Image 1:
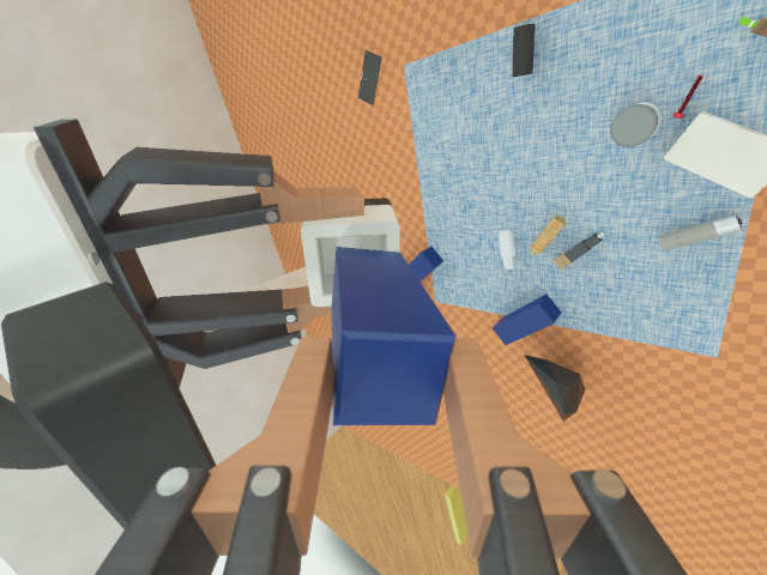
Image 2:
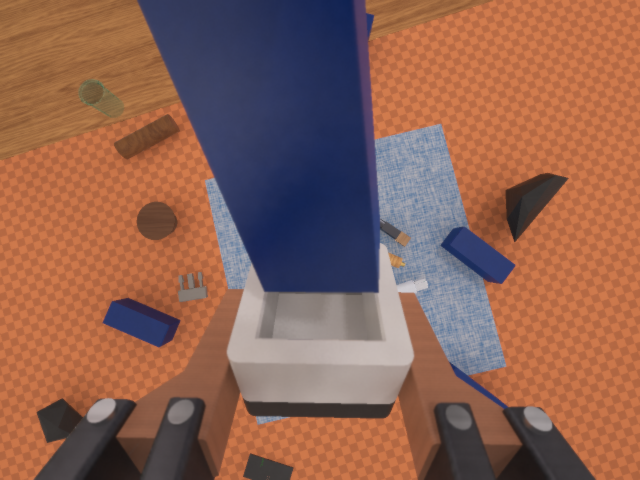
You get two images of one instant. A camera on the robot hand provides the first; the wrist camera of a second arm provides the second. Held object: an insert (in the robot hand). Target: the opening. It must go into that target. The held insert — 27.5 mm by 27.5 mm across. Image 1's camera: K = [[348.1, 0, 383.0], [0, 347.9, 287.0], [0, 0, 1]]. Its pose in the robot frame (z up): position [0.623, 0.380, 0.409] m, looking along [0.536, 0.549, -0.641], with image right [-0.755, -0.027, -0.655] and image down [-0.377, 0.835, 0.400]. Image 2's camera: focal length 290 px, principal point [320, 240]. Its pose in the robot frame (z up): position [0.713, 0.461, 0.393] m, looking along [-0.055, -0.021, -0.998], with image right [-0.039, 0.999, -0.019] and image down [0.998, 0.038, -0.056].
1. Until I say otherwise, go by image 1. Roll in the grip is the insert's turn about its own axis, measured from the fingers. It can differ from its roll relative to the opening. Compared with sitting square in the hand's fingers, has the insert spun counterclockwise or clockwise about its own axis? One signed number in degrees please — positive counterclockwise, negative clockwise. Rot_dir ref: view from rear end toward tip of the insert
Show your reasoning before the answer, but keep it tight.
Across its tip, its midline runs from [336, 276] to [392, 280]
Square in the fingers, that would run from [336, 280] to [393, 277]
So it's rolled about 7° clockwise
=> -7
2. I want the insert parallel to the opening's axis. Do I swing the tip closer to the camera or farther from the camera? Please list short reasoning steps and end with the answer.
If it were straight, the insert would be seen about 32° from end-on
It's seen about 21° from end-on
Its rear end leans 32 - 21 = 11° closer to the camera, so its tip points farther from the camera
=> closer
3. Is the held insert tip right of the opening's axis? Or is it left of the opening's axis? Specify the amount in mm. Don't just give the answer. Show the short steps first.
Tip at [365, 278], opening at [353, 266]
Gap along the axis ≈ 8.1 mm
Pushed straight in, it lands at [363, 269]
Its miss has a component of 10.2 px right
Scale that way ≈ 2.19 px/mm
Offset = 10.2 / 2.19 = 4.7 mm
=> 4.7 mm right
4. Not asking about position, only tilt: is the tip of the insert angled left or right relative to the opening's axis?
left
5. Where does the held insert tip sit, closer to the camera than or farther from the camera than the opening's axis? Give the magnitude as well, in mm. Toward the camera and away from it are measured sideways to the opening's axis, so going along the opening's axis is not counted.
2.0 mm farther
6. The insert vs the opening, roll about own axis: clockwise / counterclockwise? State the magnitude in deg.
9 deg clockwise
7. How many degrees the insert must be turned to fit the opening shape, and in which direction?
9° counterclockwise
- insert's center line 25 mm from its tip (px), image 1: [371, 301]
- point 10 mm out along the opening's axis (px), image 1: [354, 278]
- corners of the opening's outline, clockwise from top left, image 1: [317, 239], [385, 235], [385, 291], [323, 295]
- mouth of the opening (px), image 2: [321, 290]
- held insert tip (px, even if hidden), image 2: [328, 256]
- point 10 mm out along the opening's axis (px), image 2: [321, 263]
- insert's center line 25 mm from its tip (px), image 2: [309, 171]
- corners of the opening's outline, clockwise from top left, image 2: [274, 253], [368, 255], [383, 338], [258, 336]
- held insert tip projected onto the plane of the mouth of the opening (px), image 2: [327, 277]
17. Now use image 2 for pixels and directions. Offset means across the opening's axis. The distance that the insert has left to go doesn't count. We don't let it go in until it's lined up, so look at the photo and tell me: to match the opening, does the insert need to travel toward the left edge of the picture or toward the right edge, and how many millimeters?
Toward the left edge, 1.6 mm
